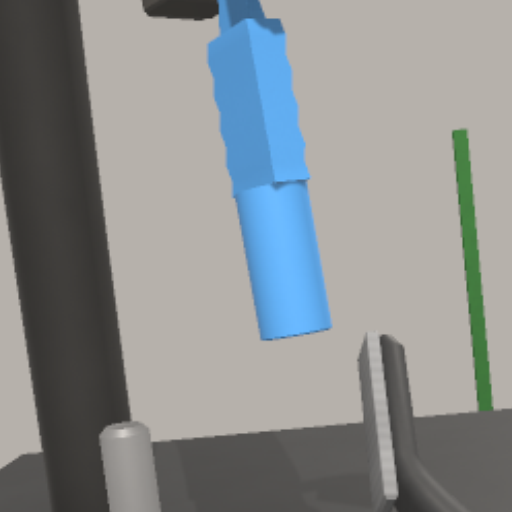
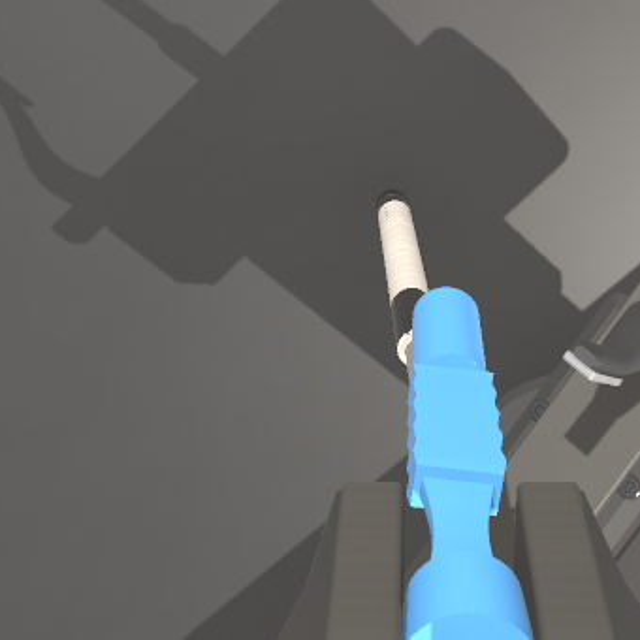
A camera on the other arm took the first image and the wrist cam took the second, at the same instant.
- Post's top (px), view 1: [123, 425]
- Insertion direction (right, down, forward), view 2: [-0.09, -0.29, 0.95]
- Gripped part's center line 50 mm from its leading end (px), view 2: [457, 502]
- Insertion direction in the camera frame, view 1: [0.13, 0.99, 0.12]
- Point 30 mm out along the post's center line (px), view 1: [92, 201]
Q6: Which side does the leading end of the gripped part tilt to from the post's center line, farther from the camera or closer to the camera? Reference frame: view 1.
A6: Closer
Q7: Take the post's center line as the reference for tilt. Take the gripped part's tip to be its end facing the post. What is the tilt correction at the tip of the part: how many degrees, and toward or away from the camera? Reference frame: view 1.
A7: 4° away from the camera
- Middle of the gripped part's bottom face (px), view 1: [296, 334]
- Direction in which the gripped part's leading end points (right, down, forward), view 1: [0.18, 0.98, 0.05]
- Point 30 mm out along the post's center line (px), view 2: [461, 577]
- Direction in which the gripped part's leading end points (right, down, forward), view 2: [0.00, -0.29, 0.96]
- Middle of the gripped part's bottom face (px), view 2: [445, 316]
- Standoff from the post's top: 7 mm
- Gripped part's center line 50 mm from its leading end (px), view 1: [239, 16]
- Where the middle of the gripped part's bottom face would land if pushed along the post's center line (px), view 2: [441, 298]
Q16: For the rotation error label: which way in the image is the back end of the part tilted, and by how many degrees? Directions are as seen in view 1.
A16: Left, 3°
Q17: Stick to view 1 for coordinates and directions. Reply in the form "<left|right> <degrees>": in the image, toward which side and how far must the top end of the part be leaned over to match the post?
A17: right 3
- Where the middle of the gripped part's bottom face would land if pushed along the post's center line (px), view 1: [301, 378]
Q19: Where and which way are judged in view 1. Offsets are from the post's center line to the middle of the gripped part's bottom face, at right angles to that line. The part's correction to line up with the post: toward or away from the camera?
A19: Toward
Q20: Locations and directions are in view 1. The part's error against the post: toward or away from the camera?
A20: Away
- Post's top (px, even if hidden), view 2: [440, 464]
